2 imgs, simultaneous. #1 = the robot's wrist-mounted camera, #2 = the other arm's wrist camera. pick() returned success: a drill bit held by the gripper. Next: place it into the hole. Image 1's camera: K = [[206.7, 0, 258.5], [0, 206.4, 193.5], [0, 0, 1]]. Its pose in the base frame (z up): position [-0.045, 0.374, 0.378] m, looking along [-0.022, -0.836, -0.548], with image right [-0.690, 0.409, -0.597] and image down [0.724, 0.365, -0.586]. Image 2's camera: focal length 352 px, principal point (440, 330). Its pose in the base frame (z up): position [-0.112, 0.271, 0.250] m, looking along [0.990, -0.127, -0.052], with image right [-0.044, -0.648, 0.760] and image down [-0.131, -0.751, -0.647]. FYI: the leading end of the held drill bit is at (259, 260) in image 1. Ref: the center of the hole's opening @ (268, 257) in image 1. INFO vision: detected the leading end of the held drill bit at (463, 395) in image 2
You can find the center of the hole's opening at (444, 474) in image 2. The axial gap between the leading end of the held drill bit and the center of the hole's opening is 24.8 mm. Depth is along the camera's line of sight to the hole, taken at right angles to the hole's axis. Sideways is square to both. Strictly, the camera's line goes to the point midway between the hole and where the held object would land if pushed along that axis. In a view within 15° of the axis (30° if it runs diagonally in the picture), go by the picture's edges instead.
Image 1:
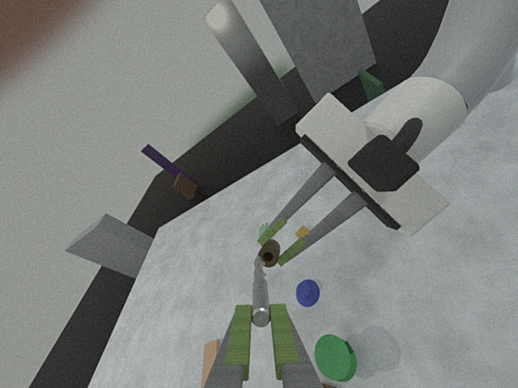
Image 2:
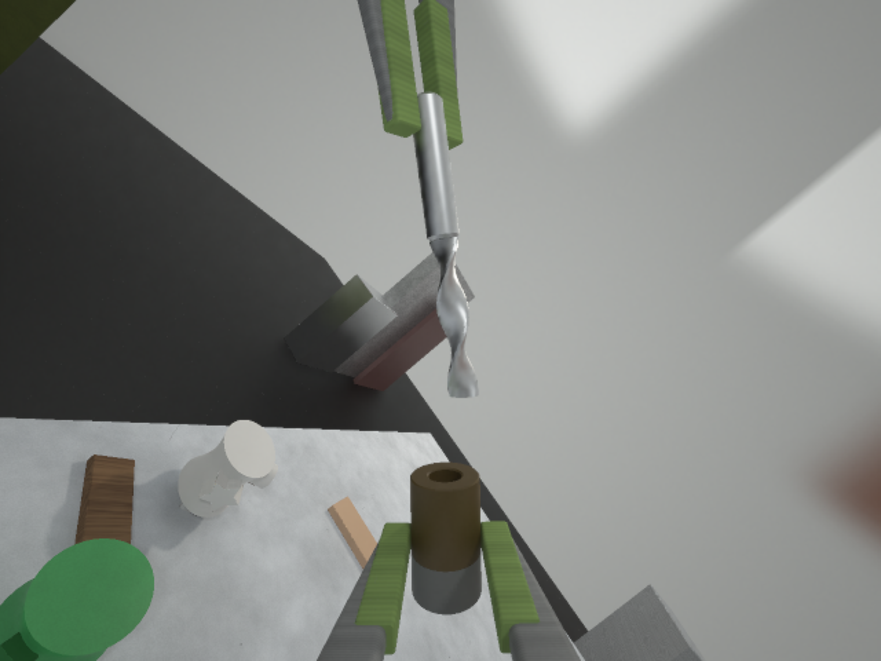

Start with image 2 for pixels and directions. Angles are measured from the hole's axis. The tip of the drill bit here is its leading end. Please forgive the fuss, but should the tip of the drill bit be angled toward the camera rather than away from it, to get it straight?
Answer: Yes
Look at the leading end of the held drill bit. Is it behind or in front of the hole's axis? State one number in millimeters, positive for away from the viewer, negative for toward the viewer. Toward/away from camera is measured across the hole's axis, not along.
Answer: 0.9
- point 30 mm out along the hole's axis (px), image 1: (264, 267)
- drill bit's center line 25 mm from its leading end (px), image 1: (259, 270)
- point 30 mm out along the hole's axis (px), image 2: (443, 379)
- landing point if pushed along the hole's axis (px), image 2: (465, 473)
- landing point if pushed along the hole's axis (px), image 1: (263, 252)
